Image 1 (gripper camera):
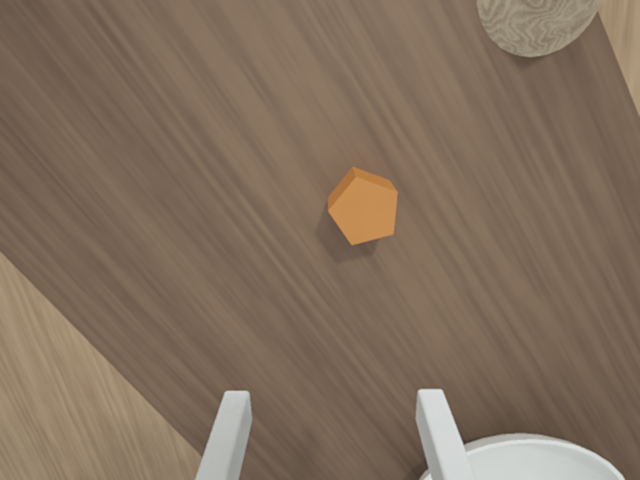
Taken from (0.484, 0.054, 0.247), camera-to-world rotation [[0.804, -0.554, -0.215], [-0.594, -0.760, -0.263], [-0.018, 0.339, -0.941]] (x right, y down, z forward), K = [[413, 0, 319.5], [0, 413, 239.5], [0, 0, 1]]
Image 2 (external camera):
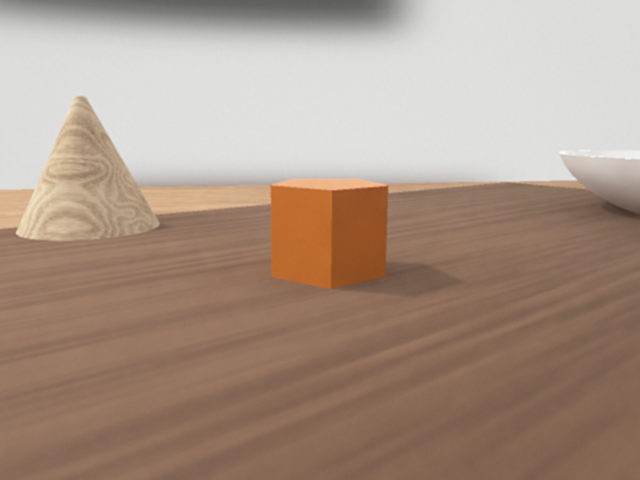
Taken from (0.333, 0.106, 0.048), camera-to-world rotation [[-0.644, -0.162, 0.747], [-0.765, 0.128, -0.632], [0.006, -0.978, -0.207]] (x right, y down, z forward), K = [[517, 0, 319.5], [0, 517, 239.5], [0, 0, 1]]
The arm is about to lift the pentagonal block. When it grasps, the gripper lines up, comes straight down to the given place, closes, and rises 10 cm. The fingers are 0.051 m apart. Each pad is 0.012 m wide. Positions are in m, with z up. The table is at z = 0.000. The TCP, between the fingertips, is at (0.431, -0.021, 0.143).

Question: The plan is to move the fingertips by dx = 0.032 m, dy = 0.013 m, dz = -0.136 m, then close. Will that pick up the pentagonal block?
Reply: Yes.

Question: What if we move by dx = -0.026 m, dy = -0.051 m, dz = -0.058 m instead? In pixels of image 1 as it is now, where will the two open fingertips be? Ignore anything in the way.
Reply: (297, 411) and (401, 411)

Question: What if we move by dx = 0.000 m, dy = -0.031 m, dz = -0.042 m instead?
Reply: (314, 380) and (434, 379)

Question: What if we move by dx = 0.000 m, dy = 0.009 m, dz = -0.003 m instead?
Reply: (235, 376) and (397, 375)
